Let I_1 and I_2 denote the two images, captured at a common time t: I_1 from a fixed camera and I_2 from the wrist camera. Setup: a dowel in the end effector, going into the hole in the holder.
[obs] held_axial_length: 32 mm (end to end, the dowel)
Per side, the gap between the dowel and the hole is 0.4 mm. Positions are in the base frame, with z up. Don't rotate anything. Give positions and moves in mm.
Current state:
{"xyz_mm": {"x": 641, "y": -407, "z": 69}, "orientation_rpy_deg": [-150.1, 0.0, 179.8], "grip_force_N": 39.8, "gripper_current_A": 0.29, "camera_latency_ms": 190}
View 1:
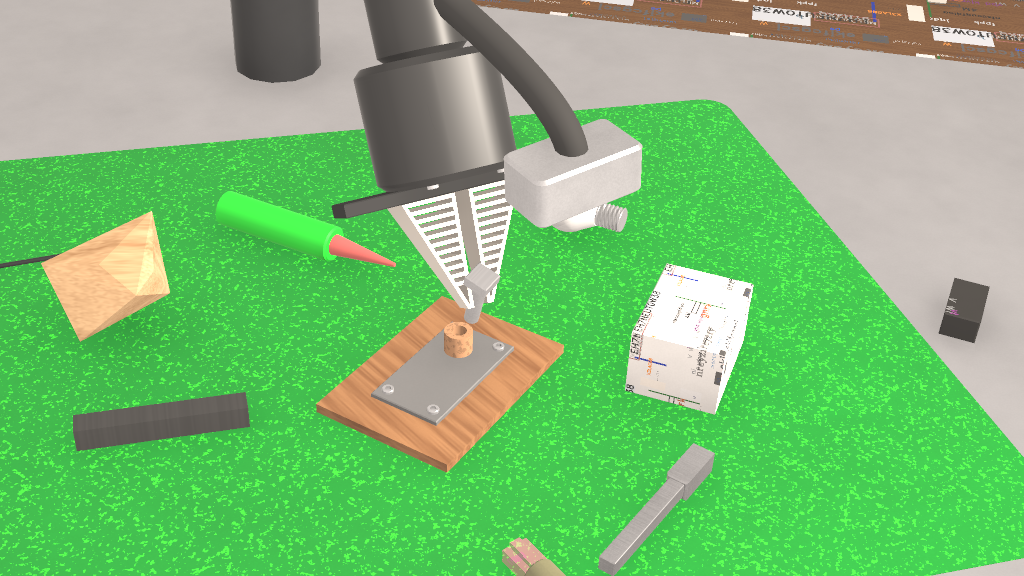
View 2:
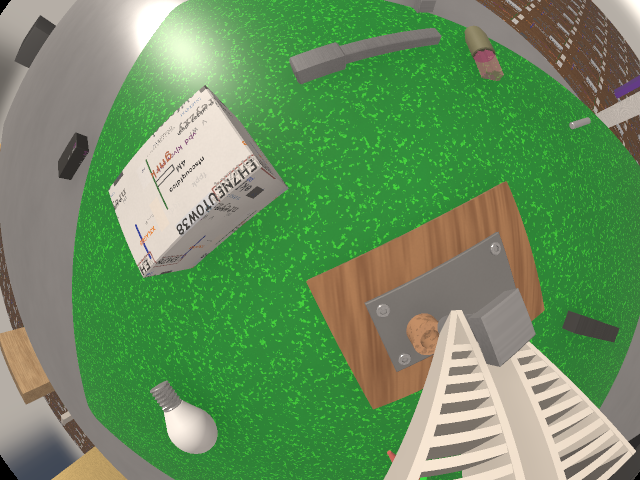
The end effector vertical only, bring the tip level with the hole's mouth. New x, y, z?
{"x": 641, "y": -407, "z": 55}

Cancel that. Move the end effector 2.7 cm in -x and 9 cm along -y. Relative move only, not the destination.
{"x": -27, "y": -90, "z": 0}
